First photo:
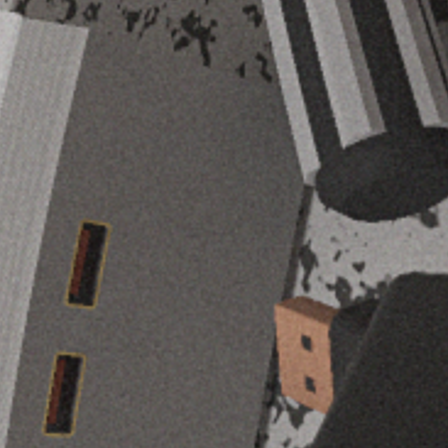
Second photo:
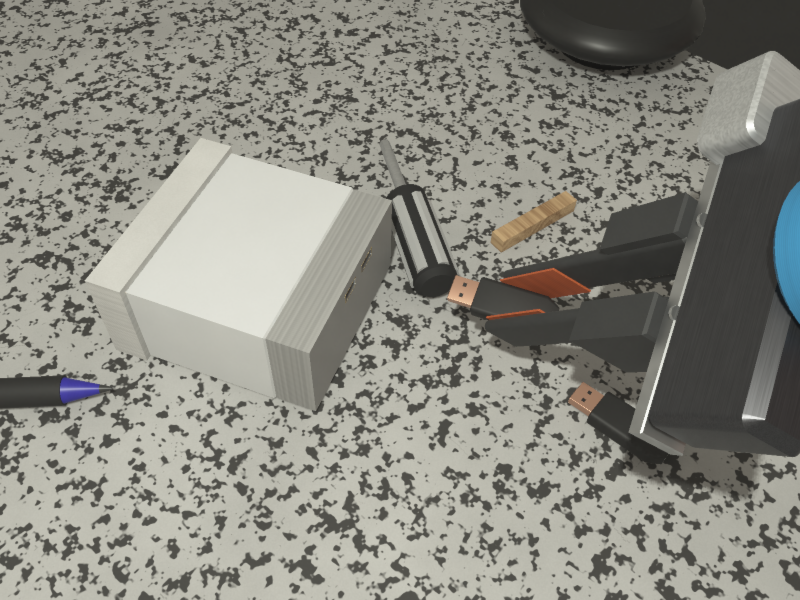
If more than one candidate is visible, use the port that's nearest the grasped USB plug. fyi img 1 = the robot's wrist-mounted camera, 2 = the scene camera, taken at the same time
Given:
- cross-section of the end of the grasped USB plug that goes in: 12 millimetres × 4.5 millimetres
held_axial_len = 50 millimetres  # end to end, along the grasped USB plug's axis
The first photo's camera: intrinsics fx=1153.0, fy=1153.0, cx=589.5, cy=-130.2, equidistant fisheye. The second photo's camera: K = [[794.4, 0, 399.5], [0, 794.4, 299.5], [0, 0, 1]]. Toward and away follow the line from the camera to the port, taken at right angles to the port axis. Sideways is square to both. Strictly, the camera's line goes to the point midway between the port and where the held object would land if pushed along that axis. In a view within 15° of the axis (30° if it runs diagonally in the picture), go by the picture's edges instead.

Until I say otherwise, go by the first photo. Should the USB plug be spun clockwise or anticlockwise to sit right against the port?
clockwise
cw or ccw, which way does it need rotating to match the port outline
cw
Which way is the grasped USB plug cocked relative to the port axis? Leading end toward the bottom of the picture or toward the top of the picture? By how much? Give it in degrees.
Up, 2°
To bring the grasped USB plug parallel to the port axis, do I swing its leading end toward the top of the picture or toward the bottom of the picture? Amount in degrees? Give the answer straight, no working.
Down, 2°
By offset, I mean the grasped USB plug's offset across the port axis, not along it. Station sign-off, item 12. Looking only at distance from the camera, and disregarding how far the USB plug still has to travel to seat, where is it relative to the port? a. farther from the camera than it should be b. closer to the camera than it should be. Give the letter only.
a
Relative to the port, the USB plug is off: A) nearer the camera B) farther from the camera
B
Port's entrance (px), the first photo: (87, 264)
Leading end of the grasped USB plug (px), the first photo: (291, 344)
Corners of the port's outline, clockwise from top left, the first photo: (82, 221), (109, 226), (93, 306), (66, 303)
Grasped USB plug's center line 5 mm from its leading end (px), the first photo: (319, 356)
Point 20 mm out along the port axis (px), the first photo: (167, 298)
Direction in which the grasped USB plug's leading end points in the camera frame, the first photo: [-0.81, 0.01, 0.59]
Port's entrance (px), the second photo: (366, 259)
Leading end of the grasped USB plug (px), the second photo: (451, 288)
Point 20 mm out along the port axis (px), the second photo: (406, 271)
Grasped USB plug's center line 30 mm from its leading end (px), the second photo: (513, 307)
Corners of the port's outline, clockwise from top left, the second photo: (371, 247), (371, 253), (361, 271), (361, 265)
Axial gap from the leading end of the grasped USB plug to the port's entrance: 42.6 mm
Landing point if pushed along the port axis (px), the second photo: (366, 262)
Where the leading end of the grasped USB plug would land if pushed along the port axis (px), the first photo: (98, 266)
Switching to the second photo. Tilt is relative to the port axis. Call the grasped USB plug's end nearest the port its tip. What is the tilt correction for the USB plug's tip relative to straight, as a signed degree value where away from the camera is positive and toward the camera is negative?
-3°
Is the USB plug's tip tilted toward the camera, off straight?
No.
